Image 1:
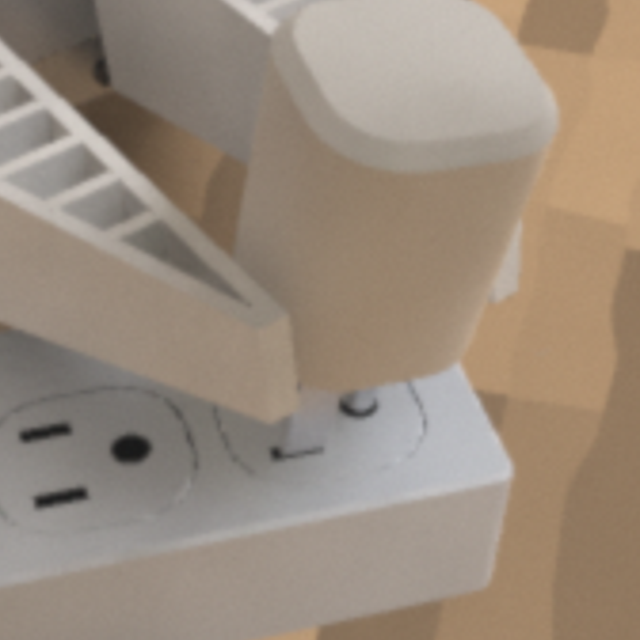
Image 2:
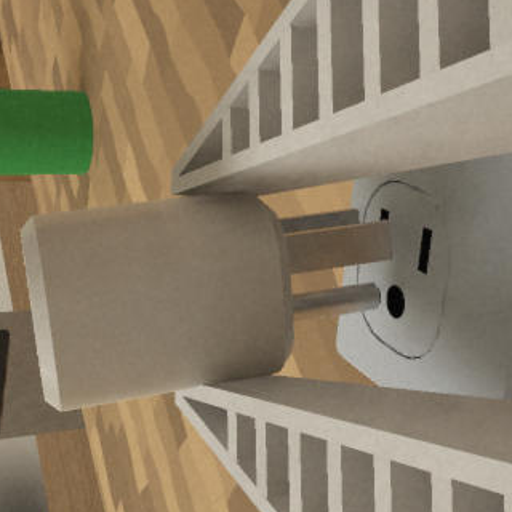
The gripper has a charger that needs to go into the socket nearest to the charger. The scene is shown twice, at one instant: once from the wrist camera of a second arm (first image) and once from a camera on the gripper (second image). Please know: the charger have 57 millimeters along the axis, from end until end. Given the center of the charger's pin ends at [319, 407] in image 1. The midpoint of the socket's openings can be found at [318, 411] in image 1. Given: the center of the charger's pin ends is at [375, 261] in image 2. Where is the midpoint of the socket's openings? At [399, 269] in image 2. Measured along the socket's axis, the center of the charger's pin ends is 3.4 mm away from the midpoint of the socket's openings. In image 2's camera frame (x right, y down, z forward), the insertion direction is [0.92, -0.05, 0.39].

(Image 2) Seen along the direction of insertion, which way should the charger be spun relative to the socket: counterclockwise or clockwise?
It should be spun clockwise.
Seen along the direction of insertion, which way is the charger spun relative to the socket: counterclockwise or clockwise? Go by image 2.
It's spun counterclockwise.
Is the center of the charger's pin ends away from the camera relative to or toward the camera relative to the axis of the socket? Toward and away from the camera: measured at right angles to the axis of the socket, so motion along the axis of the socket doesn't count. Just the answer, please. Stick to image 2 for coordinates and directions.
away
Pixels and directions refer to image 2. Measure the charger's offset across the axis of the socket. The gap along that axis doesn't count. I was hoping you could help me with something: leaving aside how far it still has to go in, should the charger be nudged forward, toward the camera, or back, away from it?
forward
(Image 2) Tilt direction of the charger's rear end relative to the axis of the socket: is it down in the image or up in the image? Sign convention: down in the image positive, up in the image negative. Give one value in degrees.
4
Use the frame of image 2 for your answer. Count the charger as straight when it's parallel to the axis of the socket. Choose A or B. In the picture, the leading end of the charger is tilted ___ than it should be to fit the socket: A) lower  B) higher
B
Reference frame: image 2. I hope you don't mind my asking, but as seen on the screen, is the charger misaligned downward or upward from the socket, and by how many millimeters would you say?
Upward, 1.5 mm
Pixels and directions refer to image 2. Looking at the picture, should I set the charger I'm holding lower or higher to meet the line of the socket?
lower
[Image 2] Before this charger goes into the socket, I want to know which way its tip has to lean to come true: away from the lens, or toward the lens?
Away from the lens
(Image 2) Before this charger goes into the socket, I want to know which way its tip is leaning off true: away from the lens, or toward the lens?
Toward the lens
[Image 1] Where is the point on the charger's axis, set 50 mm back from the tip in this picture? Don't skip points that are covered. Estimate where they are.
[403, 117]
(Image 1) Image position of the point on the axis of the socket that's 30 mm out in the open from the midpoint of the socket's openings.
[325, 244]
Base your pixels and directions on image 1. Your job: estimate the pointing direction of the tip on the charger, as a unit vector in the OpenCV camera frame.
[-0.14, 0.55, 0.82]
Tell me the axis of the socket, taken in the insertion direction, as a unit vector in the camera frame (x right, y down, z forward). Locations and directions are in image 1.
[0.02, 0.63, 0.78]
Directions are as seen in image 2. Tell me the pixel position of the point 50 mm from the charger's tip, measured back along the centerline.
[78, 306]
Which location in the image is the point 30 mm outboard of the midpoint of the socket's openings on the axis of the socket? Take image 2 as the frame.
[236, 280]
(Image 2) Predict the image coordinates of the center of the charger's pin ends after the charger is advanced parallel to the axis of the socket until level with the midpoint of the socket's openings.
[392, 260]
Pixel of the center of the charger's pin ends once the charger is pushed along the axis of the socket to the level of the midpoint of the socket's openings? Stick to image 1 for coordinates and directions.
[318, 424]
